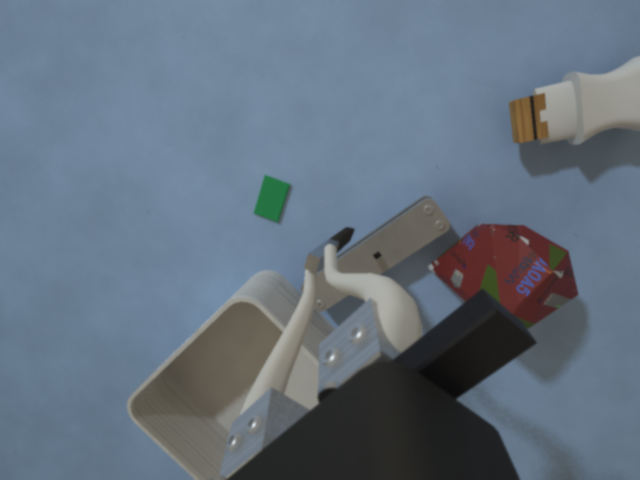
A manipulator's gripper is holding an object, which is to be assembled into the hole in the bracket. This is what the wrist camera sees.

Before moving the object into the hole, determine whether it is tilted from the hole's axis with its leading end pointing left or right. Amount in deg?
Right, 7°
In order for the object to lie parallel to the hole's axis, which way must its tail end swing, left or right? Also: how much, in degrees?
Right, 7°
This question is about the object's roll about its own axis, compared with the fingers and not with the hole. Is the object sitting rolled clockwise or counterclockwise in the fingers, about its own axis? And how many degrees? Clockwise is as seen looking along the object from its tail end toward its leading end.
Hard to tell from this view: somewhere between 9° counterclockwise and 49° counterclockwise. I'd look again from closer, or from another side.
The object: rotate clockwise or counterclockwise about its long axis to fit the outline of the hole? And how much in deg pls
Unclear from this view: probably between 61° clockwise and 21° clockwise. I'd look again from closer, or from another side.
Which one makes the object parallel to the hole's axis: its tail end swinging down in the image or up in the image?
Down
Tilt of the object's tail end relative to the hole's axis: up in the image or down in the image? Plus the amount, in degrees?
Up, 3°
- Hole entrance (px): [377, 255]
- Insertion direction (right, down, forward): [0.16, -0.24, 0.96]
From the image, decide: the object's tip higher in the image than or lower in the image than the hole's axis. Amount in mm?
Higher, 18.9 mm
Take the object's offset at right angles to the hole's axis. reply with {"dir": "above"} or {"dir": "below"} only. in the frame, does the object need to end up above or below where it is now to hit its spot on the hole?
{"dir": "below"}
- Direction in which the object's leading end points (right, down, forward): [0.28, -0.19, 0.94]
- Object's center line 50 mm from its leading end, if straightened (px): [341, 258]
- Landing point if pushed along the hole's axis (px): [354, 223]
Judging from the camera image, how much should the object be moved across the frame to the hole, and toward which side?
13.6 mm toward the right
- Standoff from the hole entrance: 20.6 mm
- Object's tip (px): [351, 231]
